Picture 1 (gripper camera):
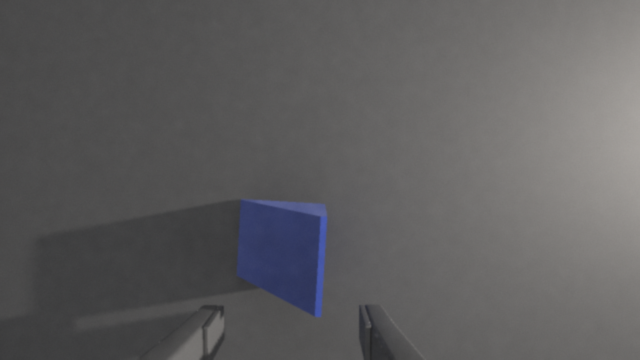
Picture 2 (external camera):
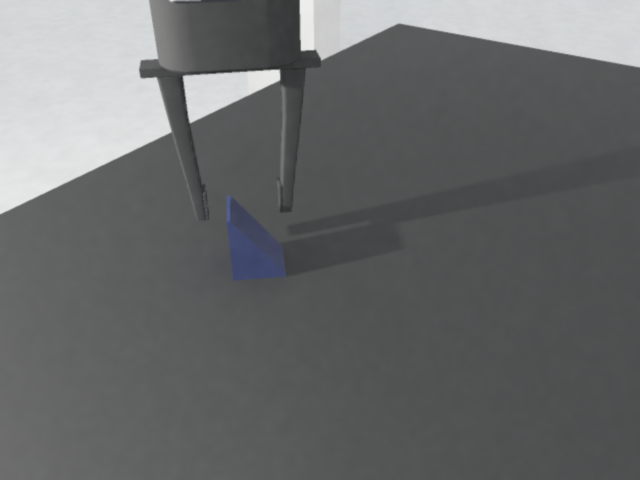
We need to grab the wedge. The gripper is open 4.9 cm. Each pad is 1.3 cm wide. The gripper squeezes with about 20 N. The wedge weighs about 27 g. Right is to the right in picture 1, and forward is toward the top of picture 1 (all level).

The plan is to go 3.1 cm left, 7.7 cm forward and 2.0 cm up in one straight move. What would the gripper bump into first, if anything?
The wedge
